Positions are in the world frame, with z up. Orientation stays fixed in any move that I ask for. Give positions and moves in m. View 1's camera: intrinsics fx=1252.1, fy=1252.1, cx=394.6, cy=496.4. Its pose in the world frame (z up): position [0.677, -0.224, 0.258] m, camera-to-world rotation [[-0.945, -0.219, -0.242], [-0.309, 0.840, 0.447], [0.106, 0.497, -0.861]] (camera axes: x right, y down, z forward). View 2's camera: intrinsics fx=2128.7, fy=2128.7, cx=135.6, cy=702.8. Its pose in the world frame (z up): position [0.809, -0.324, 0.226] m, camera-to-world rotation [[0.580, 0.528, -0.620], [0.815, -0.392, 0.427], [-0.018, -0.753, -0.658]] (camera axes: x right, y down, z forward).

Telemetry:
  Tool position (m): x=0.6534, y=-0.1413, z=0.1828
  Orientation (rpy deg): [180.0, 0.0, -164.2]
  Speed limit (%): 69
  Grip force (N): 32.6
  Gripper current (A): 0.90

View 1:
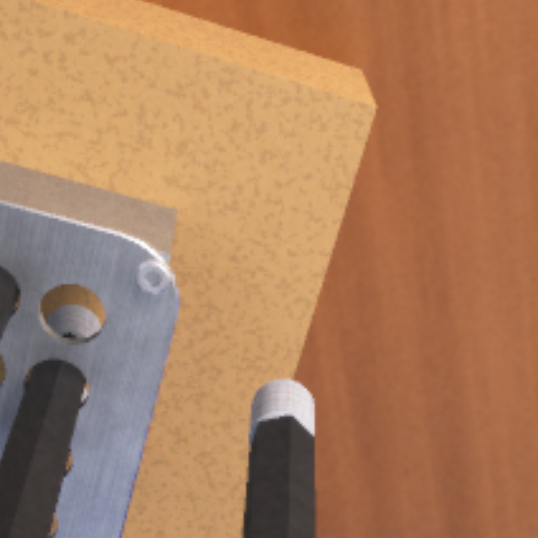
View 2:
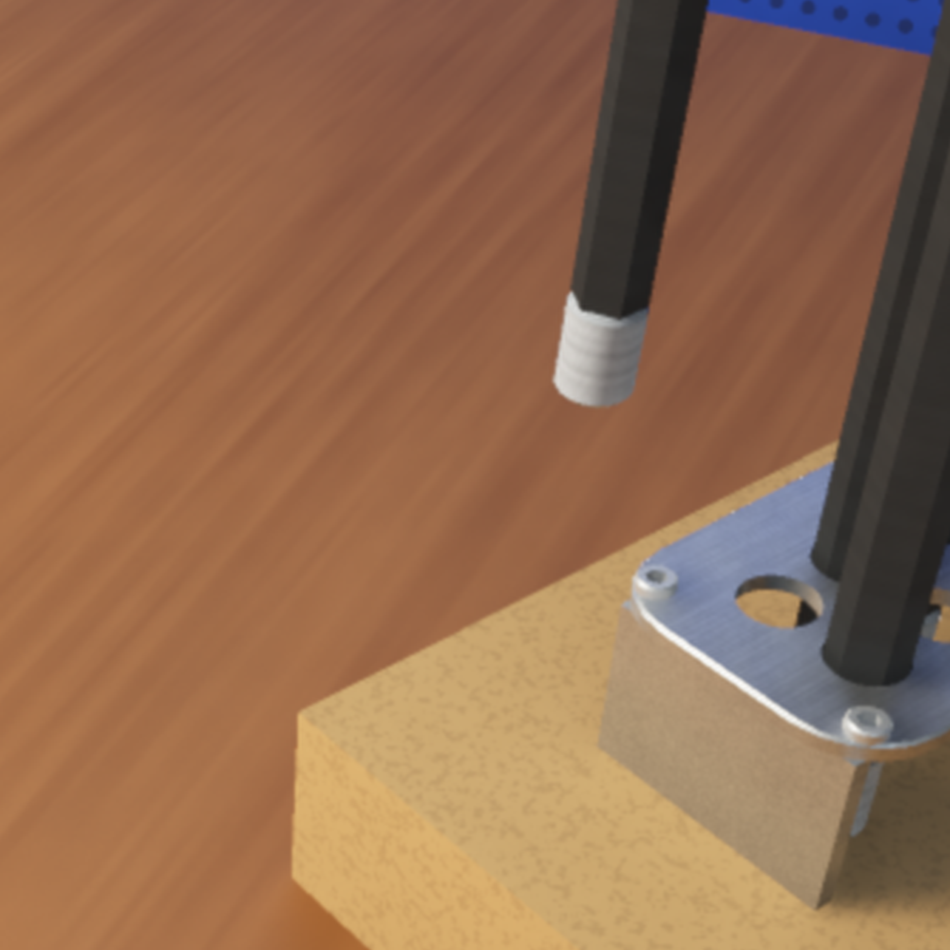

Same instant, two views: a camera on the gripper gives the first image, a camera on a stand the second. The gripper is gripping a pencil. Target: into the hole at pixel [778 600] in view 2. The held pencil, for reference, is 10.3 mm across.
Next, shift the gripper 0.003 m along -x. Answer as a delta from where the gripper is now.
x=-0.0030, y=0.0000, z=0.0000
